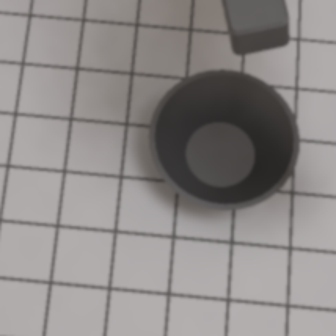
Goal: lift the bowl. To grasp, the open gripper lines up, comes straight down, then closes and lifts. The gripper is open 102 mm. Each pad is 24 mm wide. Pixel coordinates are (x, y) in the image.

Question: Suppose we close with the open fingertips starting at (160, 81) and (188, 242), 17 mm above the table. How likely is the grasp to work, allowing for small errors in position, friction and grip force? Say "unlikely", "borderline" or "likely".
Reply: borderline
